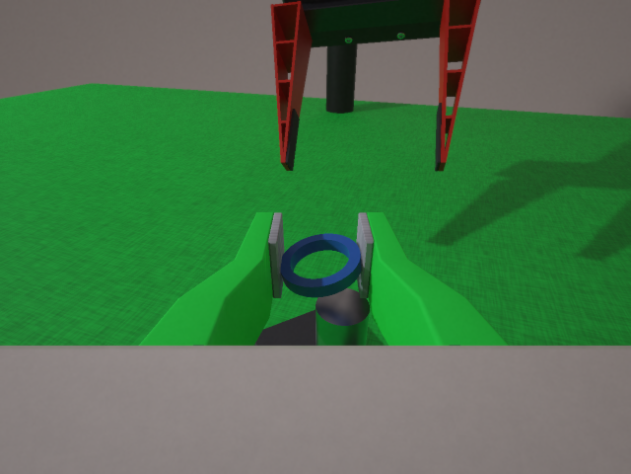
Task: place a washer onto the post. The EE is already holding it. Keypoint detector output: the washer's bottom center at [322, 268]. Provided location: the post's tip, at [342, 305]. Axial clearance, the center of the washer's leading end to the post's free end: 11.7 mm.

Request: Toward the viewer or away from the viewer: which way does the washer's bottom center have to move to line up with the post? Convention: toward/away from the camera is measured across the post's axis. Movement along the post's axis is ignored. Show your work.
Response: Bottom at [322, 268], post at [342, 305]
Gap along the axis ≈ 11.7 mm
Pushed straight on, it lands at [321, 298]
Its miss has a component of 5.9 px away from the viewer
Scale that way ≈ 2.22 px/mm
Offset = 5.9 / 2.22 = 2.7 mm
Answer: Toward

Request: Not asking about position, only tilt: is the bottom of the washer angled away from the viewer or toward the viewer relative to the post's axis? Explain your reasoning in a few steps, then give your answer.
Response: Bottom at [322, 268]
10 mm back along its center line: [315, 242]
If it were straight, that would be at [322, 240]
The difference has a component of 1.4 px toward the viewer
At about 1.94 px/mm, that's 1.4 / 1.94 = 0.7 mm
Its back end leans asin(0.7 / 10) = 4° that way, so its bottom points away from the viewer
Answer: Away

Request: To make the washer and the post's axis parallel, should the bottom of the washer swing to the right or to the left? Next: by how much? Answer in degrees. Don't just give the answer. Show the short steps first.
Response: Bottom at [322, 268]
10 mm back along its center line: [315, 242]
If it were straight, that would be at [322, 240]
The difference has a component of 6.4 px to the left
At about 3.56 px/mm, that's 6.4 / 3.56 = 1.8 mm
Its back end leans asin(1.8 / 10) = 10° that way, so its bottom points to the right
Answer: Left, 10°

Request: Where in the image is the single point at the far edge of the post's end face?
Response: [342, 287]

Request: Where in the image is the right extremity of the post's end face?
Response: [369, 306]

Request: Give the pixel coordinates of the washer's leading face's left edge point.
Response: [283, 272]
